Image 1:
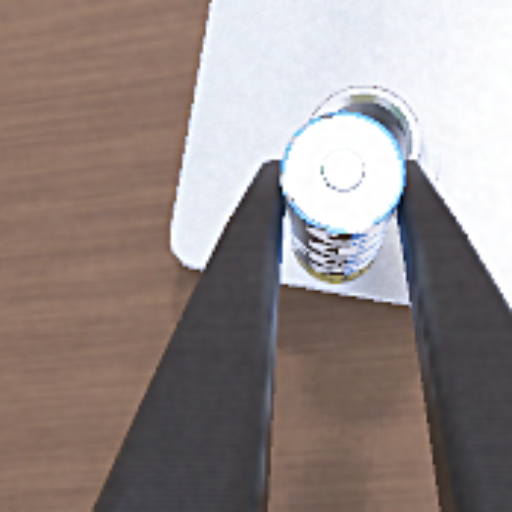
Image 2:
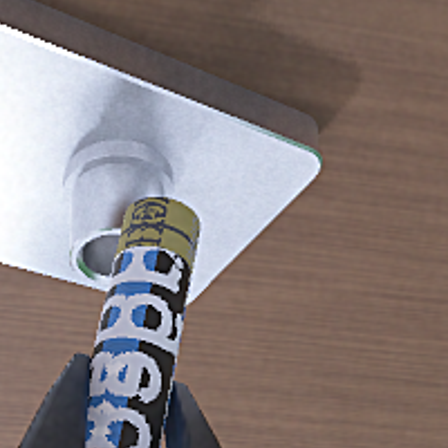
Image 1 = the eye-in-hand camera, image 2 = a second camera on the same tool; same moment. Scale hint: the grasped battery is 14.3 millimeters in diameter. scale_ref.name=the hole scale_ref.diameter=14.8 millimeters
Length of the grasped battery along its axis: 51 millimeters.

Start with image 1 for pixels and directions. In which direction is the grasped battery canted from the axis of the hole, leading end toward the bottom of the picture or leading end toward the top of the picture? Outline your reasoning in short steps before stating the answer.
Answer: Leading end at [335, 240]
50 mm back along its center line: [342, 171]
If it were straight, that would be at [268, 204]
The difference has a component of 32.6 px toward the top of the picture
At about 8.76 px/mm, that's 32.6 / 8.76 = 3.7 mm
Its tail end leans asin(3.7 / 50) = 4° that way, so its leading end points toward the bottom of the picture
So: Down
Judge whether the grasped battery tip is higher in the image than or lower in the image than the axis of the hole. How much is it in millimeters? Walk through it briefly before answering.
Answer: Leading end at [335, 240], hole at [361, 143]
Gap along the axis ≈ 2.1 mm
Pushed straight in, it lands at [337, 241]
Its miss has a component of 97.3 px toward the bottom of the picture
Scale that way ≈ 5.97 px/mm
Offset = 97.3 / 5.97 = 16.3 mm
So: 16.3 mm lower
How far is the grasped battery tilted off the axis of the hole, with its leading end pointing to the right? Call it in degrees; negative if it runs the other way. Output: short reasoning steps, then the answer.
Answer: Leading end at [335, 240]
50 mm back along its center line: [342, 171]
If it were straight, that would be at [268, 204]
The difference has a component of 72.7 px to the right
At about 8.63 px/mm, that's 72.7 / 8.63 = 8.4 mm
Its tail end leans asin(8.4 / 50) = 10° that way, so its leading end points to the left
So: -10
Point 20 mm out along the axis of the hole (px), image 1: [344, 119]
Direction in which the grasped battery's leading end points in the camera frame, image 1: [0.01, 0.16, 0.99]
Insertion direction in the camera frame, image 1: [0.18, 0.09, 0.98]
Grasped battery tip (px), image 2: [162, 221]
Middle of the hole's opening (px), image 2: [117, 260]
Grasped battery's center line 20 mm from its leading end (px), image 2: [143, 312]
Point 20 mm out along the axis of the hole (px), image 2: [117, 344]
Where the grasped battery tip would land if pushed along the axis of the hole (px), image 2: [162, 212]
